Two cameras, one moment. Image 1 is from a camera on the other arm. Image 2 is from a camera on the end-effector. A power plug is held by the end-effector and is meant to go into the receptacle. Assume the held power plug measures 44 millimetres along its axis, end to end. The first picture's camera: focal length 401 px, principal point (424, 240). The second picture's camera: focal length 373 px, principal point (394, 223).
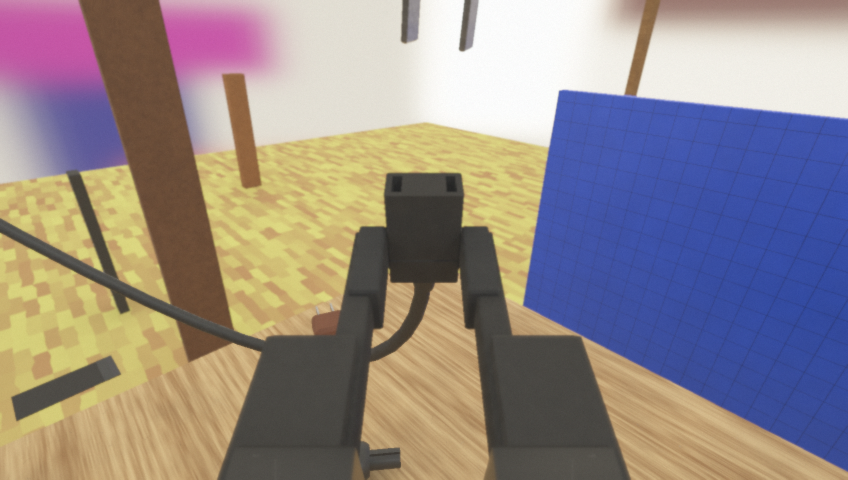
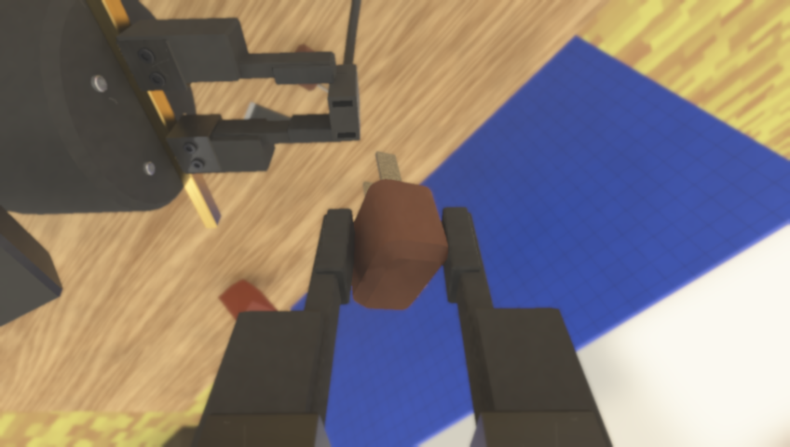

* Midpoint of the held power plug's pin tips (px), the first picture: (437, 46)
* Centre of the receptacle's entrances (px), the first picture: (424, 183)
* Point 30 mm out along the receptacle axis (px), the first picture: (424, 45)
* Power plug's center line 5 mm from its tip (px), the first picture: (439, 19)
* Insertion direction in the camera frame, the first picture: [0.00, 0.77, 0.64]
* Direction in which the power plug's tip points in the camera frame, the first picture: [-0.08, 0.82, 0.57]
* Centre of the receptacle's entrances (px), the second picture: (344, 120)
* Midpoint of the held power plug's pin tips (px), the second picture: (378, 169)
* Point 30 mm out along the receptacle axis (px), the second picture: (341, 169)
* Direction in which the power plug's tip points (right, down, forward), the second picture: [-0.16, -0.75, 0.64]
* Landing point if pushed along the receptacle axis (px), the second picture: (375, 125)
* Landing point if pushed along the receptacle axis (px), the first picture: (434, 160)
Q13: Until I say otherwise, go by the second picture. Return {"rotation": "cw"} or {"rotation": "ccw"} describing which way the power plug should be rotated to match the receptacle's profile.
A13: {"rotation": "ccw"}
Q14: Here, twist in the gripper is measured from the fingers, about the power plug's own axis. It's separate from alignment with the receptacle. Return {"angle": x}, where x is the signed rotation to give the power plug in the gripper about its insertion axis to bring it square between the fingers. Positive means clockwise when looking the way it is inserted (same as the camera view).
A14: {"angle": -22}
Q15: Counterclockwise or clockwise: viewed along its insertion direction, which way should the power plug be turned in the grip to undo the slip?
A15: It should be turned counterclockwise in the grip.
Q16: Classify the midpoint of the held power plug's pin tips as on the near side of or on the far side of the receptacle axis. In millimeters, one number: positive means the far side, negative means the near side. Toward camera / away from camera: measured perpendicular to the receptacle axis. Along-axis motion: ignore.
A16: 1.9
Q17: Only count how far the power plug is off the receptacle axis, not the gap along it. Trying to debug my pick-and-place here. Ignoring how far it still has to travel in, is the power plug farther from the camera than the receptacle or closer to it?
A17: Farther
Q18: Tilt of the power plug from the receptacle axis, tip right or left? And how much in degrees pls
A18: Left, 5 degrees
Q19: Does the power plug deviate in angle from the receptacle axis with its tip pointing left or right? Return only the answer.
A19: Left
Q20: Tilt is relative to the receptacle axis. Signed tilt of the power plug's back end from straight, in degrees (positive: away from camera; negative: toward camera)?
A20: +4°
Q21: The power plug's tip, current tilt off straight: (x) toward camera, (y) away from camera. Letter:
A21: x
